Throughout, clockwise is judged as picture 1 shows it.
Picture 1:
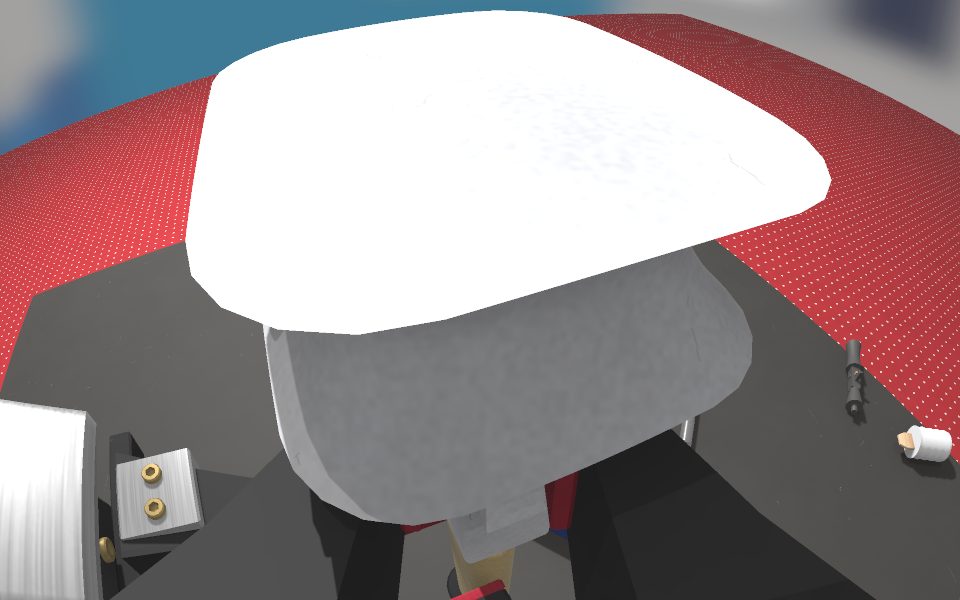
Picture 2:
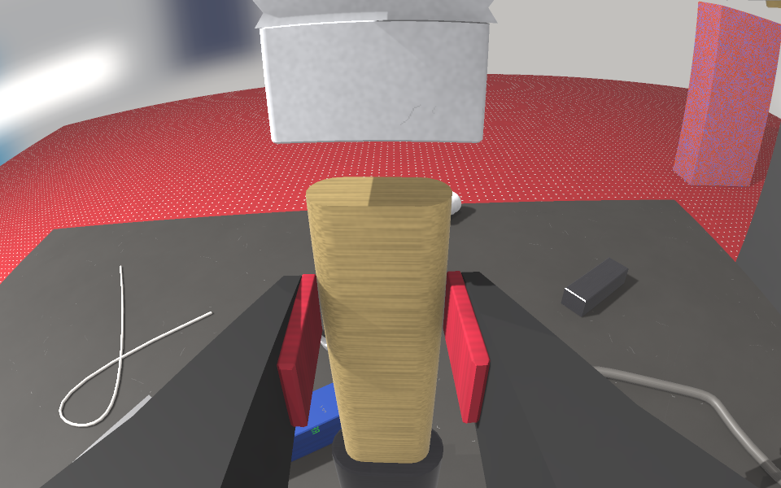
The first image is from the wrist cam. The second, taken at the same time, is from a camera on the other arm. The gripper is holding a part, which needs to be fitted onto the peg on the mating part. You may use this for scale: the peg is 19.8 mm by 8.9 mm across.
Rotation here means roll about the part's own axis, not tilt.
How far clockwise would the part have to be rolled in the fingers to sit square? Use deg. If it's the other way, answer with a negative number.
22
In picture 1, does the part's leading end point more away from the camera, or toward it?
Away
